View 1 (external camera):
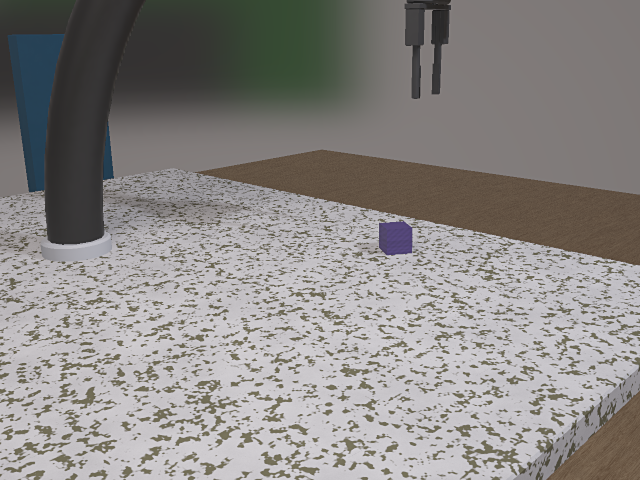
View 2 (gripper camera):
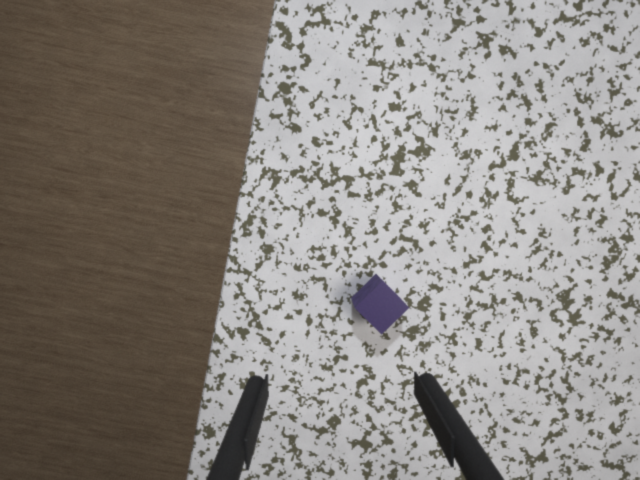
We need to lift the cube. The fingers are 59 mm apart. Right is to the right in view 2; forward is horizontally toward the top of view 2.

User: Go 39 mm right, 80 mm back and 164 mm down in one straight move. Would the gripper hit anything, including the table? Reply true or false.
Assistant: false
